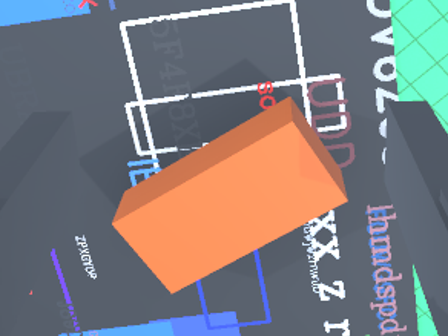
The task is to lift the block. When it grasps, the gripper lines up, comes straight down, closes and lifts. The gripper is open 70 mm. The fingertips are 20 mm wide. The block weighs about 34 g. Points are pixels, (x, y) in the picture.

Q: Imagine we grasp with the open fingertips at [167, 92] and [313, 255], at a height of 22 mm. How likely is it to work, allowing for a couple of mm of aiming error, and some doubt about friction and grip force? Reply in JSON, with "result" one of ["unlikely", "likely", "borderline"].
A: {"result": "unlikely"}
